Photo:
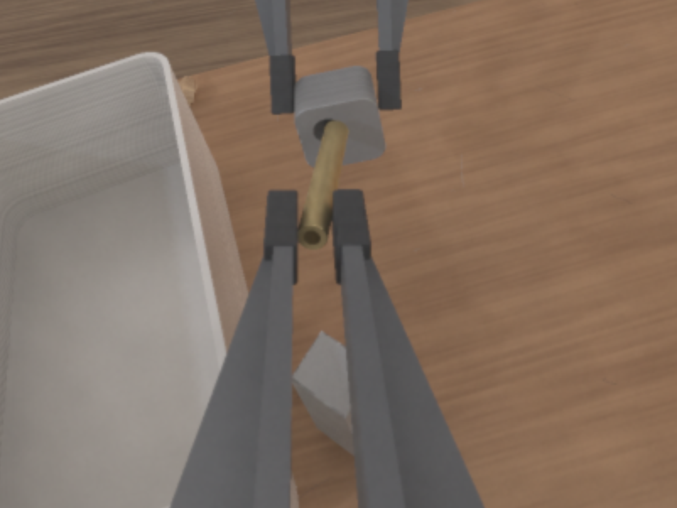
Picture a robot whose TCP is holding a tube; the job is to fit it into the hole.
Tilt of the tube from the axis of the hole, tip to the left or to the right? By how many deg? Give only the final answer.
Right, 10°
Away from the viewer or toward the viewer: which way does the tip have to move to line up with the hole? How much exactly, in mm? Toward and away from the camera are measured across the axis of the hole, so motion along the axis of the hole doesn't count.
Away, 3 mm
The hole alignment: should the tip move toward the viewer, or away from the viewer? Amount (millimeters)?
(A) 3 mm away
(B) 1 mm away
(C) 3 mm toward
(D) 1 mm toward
A
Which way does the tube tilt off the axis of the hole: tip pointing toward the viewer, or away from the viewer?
Away
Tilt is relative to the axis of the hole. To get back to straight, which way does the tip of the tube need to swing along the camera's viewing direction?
Toward the camera
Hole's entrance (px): [327, 130]
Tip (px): [336, 130]
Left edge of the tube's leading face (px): [324, 131]
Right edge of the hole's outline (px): [342, 129]
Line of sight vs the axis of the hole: 39°
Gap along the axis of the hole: 5 mm
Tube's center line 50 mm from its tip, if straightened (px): [349, 250]
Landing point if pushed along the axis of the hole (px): [335, 122]
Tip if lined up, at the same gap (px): [328, 139]
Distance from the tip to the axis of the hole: 4 mm
